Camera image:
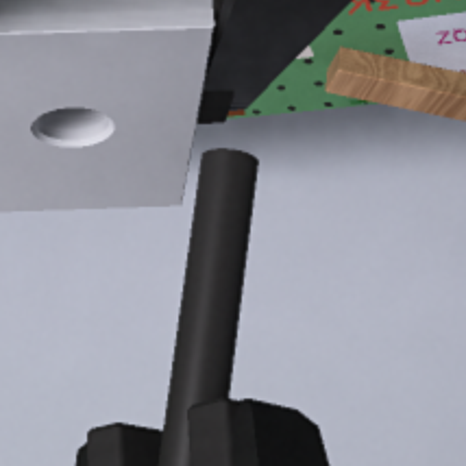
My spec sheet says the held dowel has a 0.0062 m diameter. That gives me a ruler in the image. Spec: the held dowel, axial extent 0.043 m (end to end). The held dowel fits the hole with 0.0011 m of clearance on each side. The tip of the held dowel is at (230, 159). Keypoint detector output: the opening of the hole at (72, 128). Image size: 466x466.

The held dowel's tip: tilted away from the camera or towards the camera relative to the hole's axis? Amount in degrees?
Towards, 5.8°
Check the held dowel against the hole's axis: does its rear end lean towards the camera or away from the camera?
Away
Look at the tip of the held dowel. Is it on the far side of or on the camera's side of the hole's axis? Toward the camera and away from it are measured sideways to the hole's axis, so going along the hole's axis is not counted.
Camera's side
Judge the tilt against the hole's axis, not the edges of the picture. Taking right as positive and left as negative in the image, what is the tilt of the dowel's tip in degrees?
11.4°
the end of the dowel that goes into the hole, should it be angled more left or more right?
left
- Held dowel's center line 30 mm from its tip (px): (192, 440)
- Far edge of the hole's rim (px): (76, 144)
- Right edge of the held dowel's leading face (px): (258, 162)
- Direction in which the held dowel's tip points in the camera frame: [0.15, -0.96, 0.23]
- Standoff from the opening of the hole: 7.2 mm
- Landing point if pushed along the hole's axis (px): (224, 99)
